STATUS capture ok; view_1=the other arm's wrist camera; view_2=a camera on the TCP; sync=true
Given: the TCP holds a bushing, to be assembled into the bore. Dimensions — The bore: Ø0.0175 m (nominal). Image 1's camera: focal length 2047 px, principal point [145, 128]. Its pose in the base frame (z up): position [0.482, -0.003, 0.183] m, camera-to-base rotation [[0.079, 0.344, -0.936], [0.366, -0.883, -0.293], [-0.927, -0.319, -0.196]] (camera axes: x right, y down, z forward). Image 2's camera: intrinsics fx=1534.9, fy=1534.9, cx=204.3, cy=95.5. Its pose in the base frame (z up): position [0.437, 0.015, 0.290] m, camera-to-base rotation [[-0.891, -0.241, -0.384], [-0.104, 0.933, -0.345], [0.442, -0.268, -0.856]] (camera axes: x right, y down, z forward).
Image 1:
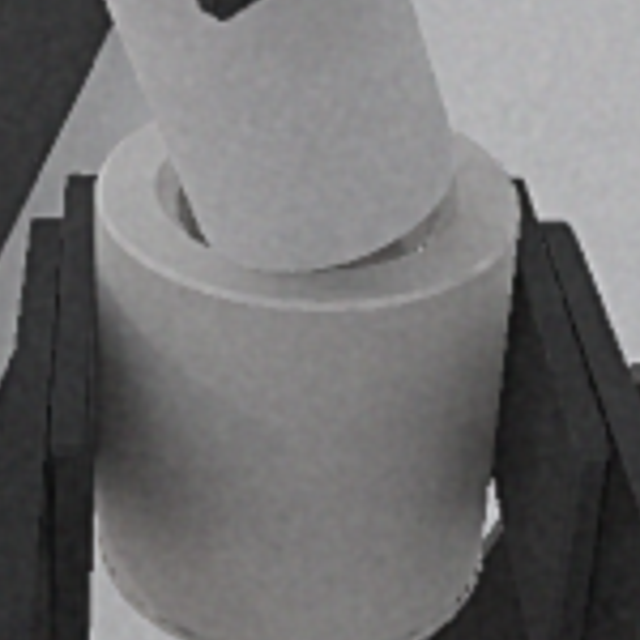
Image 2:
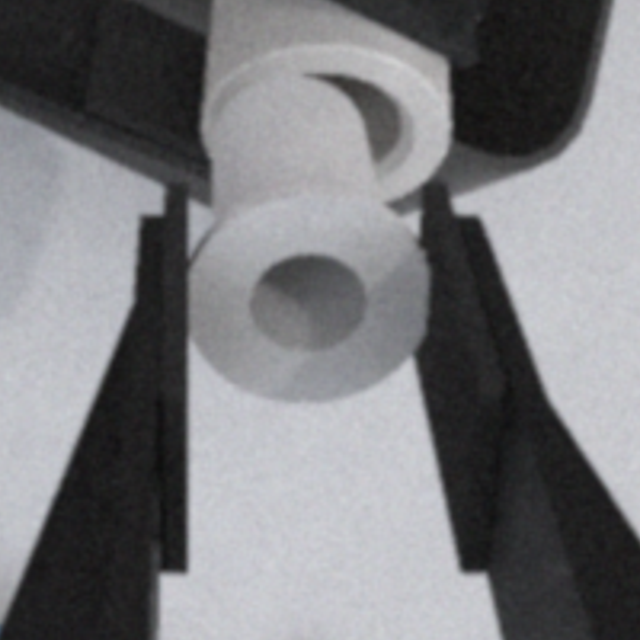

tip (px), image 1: [325, 179]
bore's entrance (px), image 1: [306, 187]
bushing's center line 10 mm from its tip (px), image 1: [280, 57]
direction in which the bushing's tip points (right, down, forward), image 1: [0.32, 0.77, 0.55]
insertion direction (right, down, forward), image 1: [-0.01, 0.87, 0.48]
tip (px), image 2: [288, 144]
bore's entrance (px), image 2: [325, 135]
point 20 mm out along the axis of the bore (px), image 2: [322, 276]
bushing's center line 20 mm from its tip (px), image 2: [300, 239]
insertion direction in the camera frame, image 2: [0.07, -0.72, 0.69]
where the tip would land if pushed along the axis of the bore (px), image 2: [289, 124]
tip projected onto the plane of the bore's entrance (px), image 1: [322, 221]
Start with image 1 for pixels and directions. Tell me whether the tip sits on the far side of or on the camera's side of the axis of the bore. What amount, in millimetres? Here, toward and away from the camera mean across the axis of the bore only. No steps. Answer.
4.2 mm to the camera's side
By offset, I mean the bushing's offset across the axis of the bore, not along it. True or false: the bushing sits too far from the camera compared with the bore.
False
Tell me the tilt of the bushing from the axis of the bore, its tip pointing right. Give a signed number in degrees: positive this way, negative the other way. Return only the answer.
18
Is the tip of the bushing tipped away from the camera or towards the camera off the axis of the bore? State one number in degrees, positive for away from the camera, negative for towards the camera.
9
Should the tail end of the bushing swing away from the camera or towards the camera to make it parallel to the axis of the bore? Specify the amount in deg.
9° away
